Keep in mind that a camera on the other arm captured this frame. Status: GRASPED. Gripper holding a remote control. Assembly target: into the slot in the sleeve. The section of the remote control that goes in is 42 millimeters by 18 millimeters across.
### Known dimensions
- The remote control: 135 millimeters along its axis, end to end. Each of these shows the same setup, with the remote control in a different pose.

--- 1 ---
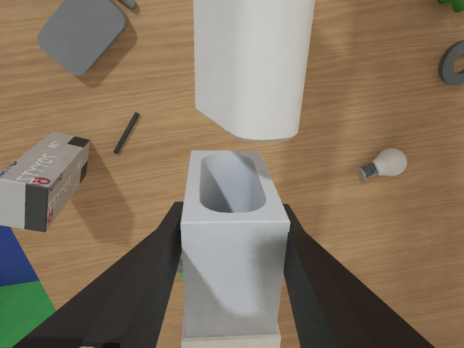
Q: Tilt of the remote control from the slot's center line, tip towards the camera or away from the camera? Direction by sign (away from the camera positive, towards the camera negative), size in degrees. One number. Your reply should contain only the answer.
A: 0
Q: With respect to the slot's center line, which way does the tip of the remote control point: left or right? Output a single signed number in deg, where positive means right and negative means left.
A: 0
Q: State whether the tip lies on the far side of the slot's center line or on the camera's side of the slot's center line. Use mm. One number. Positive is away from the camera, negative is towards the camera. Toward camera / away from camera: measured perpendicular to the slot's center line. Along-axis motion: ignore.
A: -5
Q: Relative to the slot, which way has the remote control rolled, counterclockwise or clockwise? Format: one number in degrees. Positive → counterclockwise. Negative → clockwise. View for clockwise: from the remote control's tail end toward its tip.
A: 20

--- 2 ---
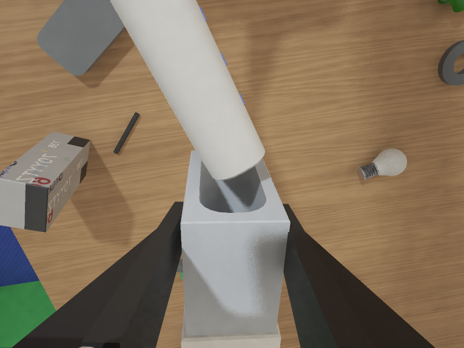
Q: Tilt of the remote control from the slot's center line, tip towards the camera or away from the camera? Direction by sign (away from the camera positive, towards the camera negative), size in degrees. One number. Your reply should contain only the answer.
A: 2
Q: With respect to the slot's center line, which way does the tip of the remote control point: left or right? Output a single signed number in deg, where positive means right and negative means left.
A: 27
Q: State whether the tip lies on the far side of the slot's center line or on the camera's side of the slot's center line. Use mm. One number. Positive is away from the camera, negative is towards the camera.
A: 6
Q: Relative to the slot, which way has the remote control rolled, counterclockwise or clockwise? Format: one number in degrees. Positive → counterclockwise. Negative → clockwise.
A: 13

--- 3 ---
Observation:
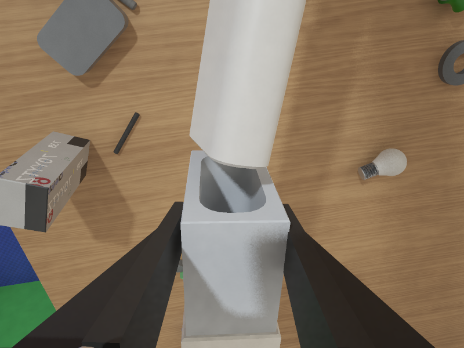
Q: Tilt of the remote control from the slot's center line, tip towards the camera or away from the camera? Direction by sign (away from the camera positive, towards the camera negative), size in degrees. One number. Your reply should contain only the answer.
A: -9
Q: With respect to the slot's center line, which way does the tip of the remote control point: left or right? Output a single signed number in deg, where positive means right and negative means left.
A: -9
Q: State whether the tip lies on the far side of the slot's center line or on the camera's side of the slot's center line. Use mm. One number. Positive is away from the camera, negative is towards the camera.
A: 2
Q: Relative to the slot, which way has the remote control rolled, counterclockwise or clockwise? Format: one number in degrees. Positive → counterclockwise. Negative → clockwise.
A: 14

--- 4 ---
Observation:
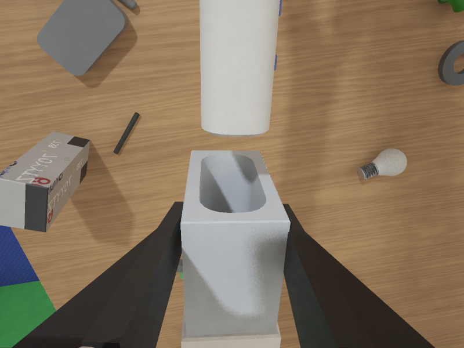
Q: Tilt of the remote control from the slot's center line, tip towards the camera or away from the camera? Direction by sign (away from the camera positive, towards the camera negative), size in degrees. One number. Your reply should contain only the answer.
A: 0
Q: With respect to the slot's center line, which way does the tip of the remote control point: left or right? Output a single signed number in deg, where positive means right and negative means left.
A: 0
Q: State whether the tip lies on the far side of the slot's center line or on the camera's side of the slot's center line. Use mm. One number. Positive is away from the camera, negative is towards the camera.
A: 0
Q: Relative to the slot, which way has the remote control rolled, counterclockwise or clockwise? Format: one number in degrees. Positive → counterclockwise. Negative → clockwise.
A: 0

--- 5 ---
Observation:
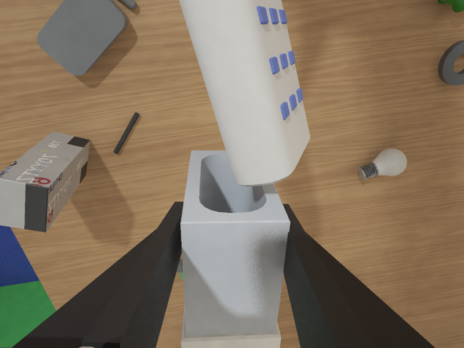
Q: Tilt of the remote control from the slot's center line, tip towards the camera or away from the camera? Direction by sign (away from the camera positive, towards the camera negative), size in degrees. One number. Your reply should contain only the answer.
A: -4
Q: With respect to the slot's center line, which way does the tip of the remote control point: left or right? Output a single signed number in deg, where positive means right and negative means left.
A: 19
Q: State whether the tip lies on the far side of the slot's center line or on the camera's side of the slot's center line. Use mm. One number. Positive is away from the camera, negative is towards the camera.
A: 3
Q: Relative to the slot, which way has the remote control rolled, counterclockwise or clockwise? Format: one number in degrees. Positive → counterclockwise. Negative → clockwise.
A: -27

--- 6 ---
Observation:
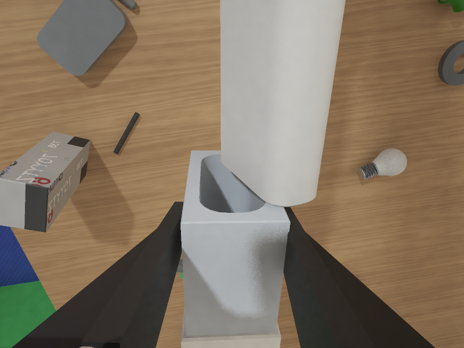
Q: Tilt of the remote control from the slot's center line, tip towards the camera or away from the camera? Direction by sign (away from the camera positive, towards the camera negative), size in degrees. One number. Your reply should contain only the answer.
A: 1
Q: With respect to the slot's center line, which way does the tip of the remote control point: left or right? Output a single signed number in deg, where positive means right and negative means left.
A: 1
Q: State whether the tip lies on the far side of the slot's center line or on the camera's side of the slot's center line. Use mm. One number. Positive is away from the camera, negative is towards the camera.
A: 2
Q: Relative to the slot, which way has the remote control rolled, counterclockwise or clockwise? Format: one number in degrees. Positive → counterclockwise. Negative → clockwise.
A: 21

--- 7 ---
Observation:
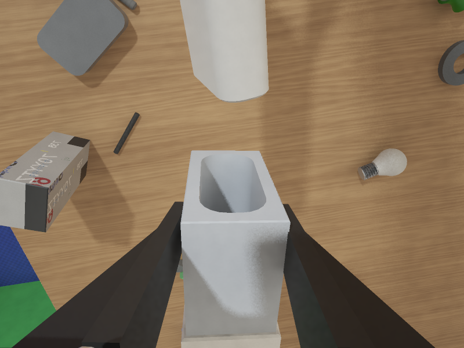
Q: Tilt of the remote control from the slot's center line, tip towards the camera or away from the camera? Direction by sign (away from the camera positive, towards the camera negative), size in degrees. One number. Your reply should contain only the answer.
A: 11
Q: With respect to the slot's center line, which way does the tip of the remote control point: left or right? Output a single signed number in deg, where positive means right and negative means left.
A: 8
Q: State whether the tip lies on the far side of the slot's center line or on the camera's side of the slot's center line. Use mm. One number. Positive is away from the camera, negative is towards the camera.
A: 24
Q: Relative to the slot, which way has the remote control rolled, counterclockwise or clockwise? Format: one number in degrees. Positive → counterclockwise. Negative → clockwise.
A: 17

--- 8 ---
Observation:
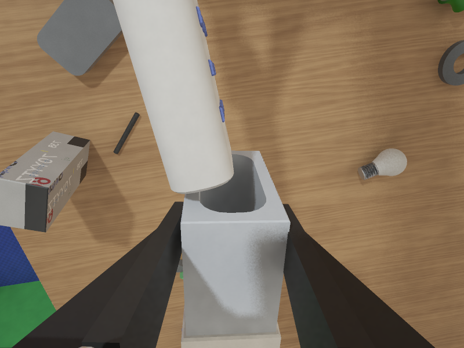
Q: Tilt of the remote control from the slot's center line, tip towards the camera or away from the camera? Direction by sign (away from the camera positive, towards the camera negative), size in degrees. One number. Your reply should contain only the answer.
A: -7
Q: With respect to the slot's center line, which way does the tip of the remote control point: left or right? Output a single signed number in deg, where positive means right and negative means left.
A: 14
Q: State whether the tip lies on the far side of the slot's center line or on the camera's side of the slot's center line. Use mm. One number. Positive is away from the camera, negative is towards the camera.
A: -2
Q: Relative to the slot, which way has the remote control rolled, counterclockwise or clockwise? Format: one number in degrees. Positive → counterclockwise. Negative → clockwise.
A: -2
